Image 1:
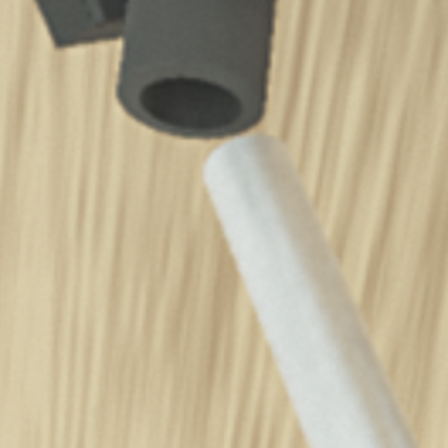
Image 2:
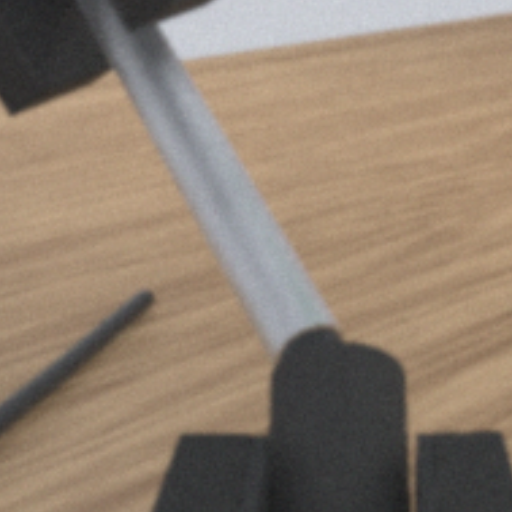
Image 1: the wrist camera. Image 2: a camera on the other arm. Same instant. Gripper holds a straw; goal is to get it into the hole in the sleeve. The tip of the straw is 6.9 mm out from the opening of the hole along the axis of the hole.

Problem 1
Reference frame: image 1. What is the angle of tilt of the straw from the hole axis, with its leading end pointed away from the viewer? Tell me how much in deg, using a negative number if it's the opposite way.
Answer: +15
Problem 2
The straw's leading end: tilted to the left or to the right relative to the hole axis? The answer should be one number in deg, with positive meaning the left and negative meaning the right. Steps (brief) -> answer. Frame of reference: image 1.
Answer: Leading end at [247, 165]
30 mm back along its center line: [332, 370]
If it were straight, that would be at [221, 414]
The difference has a component of 103.5 px to the right
At about 9.91 px/mm, that's 103.5 / 9.91 = 10.4 mm
Its back end leans asin(10.4 / 30) = 20° that way, so its leading end points to the left
Answer: +20
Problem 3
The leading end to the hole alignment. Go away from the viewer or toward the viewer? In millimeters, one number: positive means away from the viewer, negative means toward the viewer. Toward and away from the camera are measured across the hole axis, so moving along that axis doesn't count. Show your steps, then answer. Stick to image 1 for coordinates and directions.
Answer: Image 1: leading end at [247, 165], hole at [191, 104]
Image 2: leading end at [309, 352], hole at [338, 375]
Let g be the gap along the axis, d the offset away from image 1's camera, and s the offset to the right in image 1
s ≈ 6.8 mm
In image 1 it looks 6.0 mm out along the axis: 0.86 g + 0.52 d - 0.01 s = 6.0
In image 2 it looks -3.6 mm across the axis (right is positive): 0.82 d - 0.57 s = -3.6
Solving: g = 6.9 mm, d = 0.3 mm
Answer: -0.3
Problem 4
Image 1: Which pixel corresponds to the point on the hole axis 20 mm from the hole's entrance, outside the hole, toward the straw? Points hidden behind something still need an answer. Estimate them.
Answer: [171, 262]
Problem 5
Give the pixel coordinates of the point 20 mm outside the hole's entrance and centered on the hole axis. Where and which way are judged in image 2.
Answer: [337, 242]
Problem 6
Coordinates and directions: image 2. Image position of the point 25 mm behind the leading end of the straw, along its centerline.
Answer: [239, 228]
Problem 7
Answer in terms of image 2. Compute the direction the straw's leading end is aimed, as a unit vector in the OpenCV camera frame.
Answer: [0.46, 0.58, -0.67]
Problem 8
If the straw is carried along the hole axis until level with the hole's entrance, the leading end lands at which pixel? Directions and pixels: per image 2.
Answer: [309, 400]
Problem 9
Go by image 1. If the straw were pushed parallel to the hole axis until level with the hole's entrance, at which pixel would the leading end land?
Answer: [252, 113]
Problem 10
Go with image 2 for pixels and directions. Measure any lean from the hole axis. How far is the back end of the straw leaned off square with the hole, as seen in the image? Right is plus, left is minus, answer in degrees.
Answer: -24°
